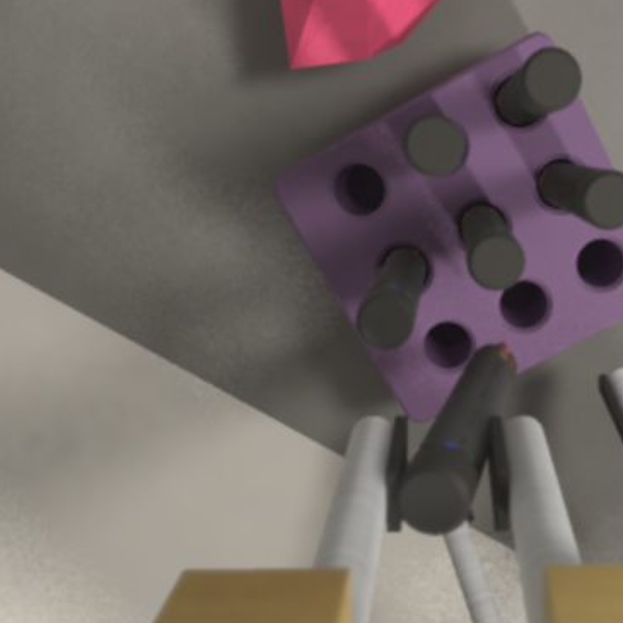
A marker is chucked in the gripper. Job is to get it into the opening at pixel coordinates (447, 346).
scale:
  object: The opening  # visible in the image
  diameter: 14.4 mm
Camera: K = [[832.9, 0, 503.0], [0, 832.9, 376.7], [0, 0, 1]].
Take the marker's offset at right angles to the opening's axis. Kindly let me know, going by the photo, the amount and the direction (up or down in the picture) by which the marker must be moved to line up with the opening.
Down, 4.9 mm
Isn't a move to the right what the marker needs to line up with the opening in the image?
No
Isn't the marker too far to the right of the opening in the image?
Yes
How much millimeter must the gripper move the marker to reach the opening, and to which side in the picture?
15.5 mm to the left
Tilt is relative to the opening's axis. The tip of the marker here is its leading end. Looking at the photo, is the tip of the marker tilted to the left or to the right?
To the right.
